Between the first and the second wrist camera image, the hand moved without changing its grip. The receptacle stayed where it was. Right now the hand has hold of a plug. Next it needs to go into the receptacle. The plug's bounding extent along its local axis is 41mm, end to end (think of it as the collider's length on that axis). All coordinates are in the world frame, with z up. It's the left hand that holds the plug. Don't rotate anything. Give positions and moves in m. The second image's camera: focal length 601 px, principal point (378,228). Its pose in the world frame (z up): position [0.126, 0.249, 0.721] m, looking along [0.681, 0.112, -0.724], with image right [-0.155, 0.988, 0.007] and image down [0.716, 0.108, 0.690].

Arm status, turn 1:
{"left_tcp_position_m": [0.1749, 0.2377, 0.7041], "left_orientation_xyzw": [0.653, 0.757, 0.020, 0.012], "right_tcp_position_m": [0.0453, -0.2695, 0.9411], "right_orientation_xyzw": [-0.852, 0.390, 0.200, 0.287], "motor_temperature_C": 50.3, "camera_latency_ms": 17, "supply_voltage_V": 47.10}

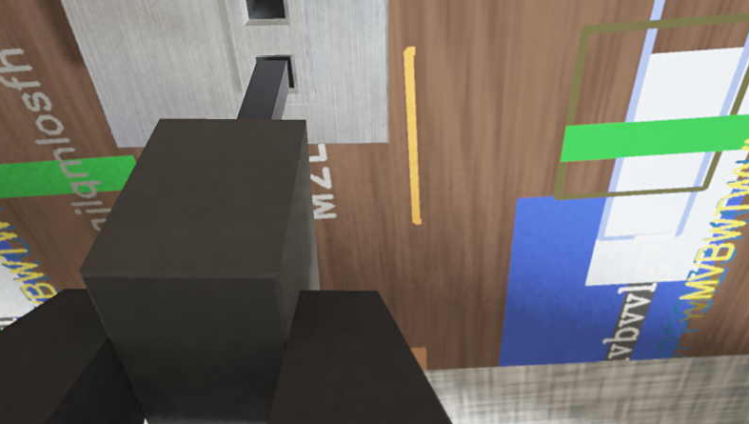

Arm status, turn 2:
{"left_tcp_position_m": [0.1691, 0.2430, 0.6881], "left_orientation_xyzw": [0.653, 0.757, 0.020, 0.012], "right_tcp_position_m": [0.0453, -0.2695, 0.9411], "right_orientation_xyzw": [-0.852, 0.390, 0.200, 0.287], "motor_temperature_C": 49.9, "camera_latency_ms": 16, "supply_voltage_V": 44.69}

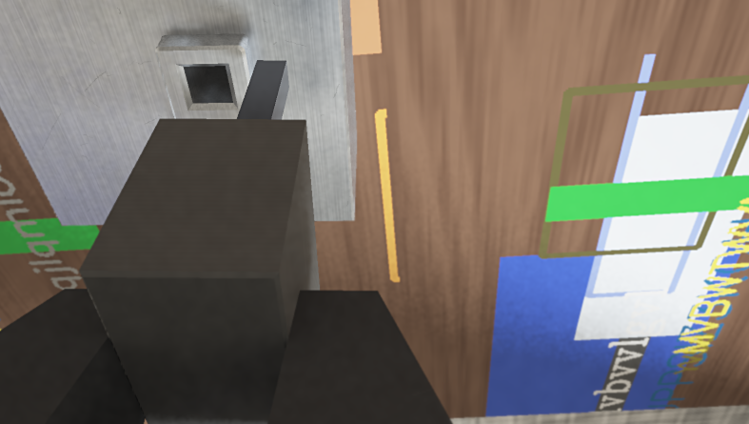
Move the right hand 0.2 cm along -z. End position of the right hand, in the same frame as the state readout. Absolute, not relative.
[0.0453, -0.2695, 0.9391]
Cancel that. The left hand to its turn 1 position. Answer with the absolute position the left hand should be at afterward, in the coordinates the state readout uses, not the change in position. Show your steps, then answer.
Now at [0.1691, 0.2430, 0.6881]
Move by [0.0058, -0.0053, 0.0160]
x: 0.1691 + 0.0058 = 0.1749
y: 0.2430 - 0.0053 = 0.2377
z: 0.6881 + 0.0160 = 0.7041
Final answer: [0.1749, 0.2377, 0.7041]
